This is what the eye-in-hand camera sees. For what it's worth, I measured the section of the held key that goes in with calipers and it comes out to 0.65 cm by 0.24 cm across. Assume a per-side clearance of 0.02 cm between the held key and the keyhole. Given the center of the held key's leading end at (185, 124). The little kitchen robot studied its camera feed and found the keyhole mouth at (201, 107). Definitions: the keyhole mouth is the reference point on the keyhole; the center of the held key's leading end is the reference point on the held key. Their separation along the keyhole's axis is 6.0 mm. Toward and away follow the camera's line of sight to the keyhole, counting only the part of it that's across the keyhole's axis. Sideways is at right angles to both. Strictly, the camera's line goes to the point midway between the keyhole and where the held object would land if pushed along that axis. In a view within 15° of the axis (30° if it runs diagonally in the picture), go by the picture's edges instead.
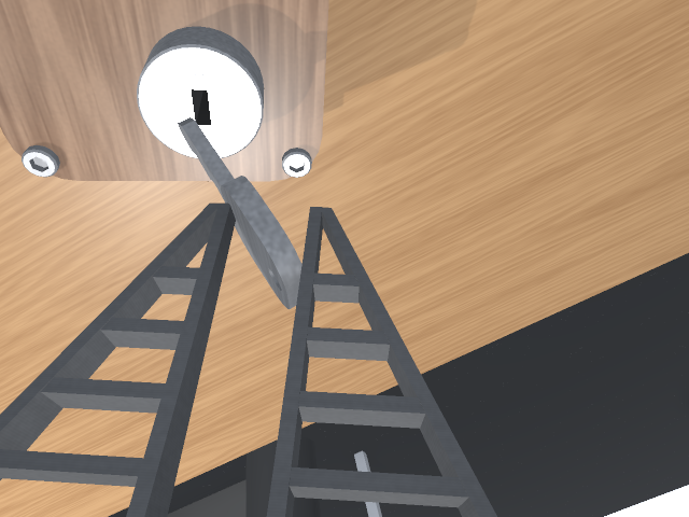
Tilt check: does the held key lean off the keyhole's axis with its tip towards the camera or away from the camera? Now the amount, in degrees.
8 degrees towards

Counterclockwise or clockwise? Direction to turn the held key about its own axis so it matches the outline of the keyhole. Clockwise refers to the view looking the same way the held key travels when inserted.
Clockwise

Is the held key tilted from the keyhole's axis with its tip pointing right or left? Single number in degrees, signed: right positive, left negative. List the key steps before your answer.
Tip at (185, 124)
30 mm back along its center line: (271, 253)
If it were straight, that would be at (157, 234)
The difference has a component of 119.0 px right
At about 7.13 px/mm, that's 119.0 / 7.13 = 16.7 mm
Its rear end leans asin(16.7 / 30) = 34° that way, so its tip points left
=> -34

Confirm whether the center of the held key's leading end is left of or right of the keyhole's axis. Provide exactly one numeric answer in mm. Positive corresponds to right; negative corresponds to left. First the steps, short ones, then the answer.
Tip at (185, 124), keyhole at (201, 107)
Gap along the axis ≈ 6.0 mm
Pushed straight in, it lands at (189, 108)
Its miss has a component of 11.8 px left
Scale that way ≈ 5.77 px/mm
Offset = 11.8 / 5.77 = 2.0 mm
=> -2.0

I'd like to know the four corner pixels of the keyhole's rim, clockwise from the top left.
(190, 89), (207, 89), (211, 125), (195, 124)

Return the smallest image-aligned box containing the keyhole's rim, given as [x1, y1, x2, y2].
[190, 89, 211, 125]

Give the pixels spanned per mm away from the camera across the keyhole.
4.9

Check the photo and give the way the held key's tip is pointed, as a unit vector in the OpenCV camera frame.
[-0.55, -0.76, 0.33]
